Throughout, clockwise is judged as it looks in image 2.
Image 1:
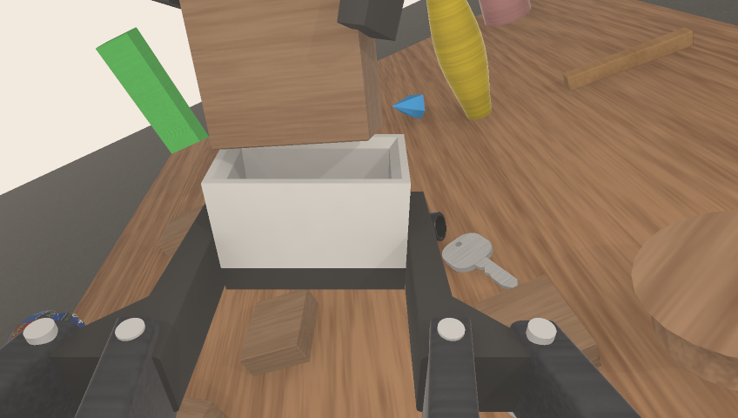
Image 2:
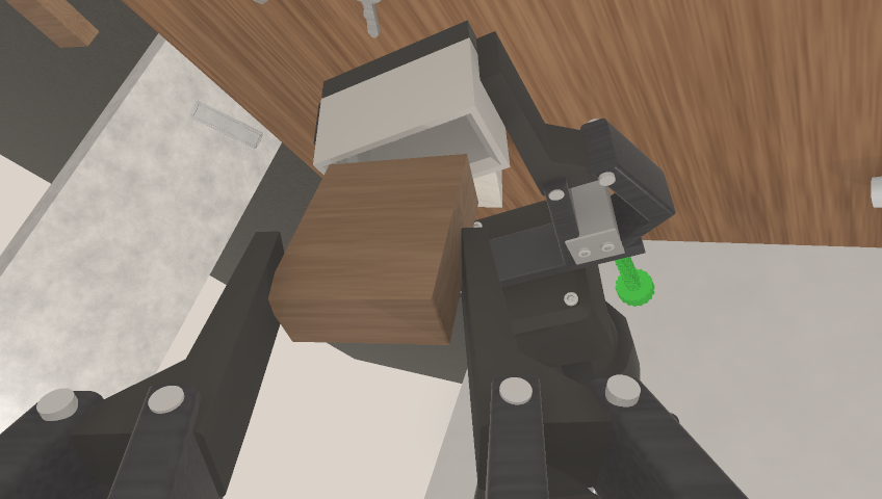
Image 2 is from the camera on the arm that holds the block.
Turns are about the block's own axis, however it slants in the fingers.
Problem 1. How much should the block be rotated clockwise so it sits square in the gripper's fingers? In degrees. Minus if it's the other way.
13
